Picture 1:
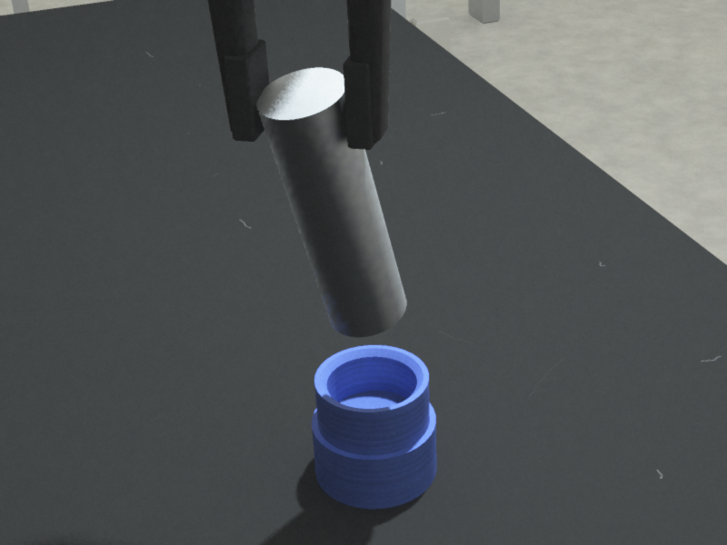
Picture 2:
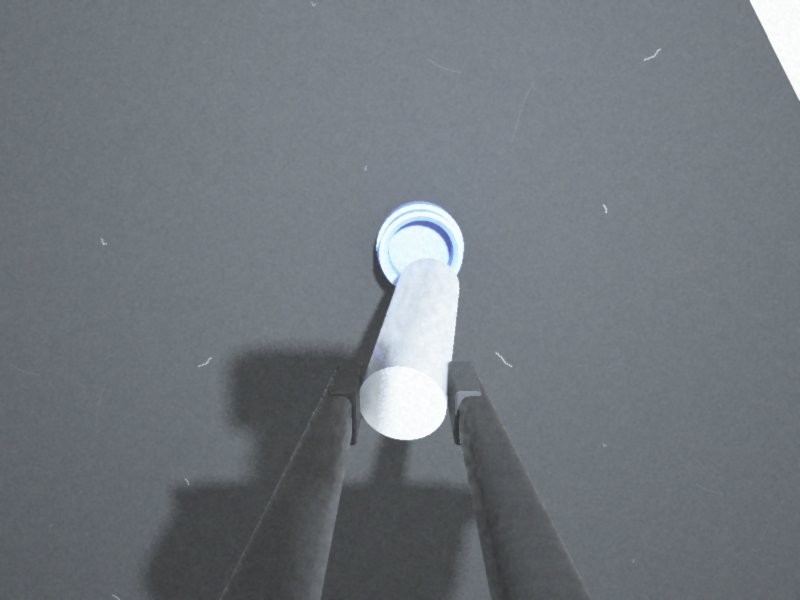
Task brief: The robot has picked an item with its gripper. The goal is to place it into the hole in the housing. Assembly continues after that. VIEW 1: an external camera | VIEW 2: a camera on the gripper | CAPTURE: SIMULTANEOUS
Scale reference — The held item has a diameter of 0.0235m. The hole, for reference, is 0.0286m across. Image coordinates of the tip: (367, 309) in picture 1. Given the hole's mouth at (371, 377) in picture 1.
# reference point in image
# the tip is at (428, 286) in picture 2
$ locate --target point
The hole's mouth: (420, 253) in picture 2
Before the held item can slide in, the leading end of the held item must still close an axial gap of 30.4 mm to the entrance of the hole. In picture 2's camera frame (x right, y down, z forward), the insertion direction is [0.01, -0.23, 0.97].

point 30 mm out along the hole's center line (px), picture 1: (367, 295)
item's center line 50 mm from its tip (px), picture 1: (326, 173)
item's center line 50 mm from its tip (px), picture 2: (413, 354)
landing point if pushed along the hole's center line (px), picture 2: (425, 271)
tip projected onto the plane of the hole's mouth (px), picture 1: (371, 392)
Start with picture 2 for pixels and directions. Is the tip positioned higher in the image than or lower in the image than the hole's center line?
lower
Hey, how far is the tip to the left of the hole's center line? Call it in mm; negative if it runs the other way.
-2.1
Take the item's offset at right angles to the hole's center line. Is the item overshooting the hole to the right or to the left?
right
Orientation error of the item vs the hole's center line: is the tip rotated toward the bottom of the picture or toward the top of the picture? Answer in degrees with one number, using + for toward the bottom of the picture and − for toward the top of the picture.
-12.3
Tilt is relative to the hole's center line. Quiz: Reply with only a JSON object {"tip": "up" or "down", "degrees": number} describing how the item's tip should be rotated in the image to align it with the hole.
{"tip": "down", "degrees": 12.3}
